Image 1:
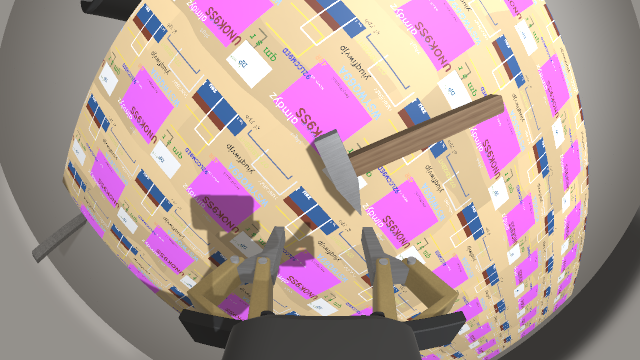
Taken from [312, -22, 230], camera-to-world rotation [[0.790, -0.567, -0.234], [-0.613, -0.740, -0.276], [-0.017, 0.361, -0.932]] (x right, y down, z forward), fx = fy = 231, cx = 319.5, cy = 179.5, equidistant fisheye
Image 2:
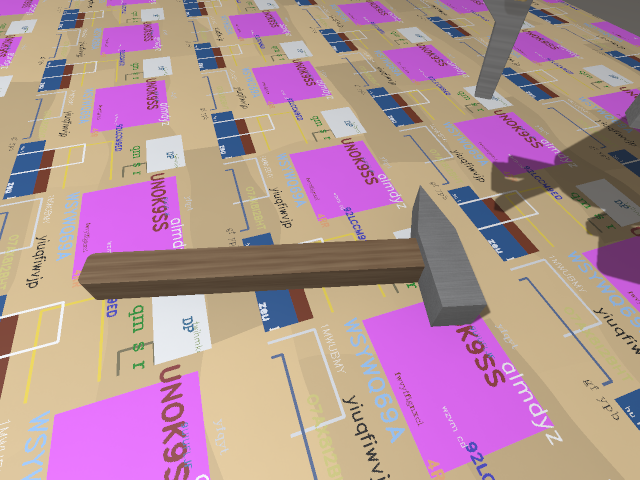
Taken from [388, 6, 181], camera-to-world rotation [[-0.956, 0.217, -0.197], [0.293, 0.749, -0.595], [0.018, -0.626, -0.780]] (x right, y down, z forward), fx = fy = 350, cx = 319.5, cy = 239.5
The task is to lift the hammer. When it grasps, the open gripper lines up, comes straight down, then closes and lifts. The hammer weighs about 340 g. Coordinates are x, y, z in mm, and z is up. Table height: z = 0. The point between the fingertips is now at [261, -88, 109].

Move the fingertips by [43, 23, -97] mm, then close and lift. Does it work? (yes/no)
no

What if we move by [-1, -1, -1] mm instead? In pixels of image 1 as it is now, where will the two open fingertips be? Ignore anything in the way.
[285, 235] and [361, 235]

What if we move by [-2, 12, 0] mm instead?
[270, 223] and [348, 224]
